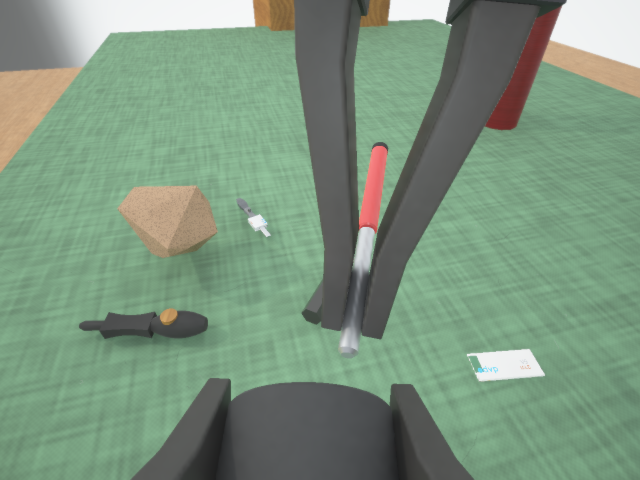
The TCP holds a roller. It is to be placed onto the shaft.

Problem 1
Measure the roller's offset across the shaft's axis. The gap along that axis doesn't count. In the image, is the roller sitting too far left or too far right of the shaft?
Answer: Left
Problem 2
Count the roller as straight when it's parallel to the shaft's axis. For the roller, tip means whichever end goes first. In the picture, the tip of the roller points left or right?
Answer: left
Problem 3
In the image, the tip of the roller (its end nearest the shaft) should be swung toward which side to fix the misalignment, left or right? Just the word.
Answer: right
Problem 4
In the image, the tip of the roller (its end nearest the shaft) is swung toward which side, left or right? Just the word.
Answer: left
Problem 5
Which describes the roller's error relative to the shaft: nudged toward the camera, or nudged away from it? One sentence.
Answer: It's nudged away from the camera.
